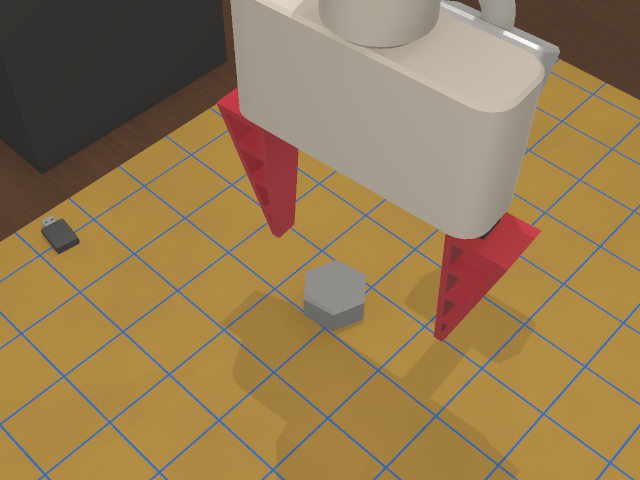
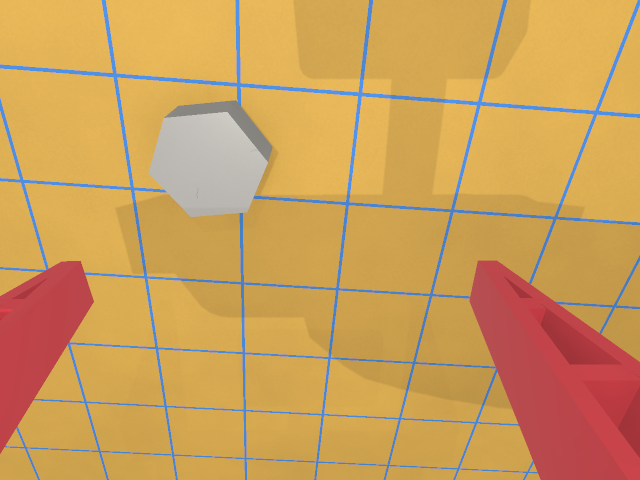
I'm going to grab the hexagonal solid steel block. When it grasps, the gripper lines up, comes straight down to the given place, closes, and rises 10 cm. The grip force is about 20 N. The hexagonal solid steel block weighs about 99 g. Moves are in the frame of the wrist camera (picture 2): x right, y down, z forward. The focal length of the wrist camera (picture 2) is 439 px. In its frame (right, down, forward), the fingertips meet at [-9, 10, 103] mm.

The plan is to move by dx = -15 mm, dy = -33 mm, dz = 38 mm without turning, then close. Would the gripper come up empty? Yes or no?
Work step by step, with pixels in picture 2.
Open fingertips: [103, 167] and [385, 166]
Their height above the table: 6 mm
Way in: clear.
The fingers overlap it by 9 mm from their tips.
Width at the pads: 35 mm
Once gripped, the pads press on it head-on.
Weight: about 99 g
Center of mass: [213, 159], 3 mm horizontally from the middle of where it's gripped
The pads can hold that.
Answer: No
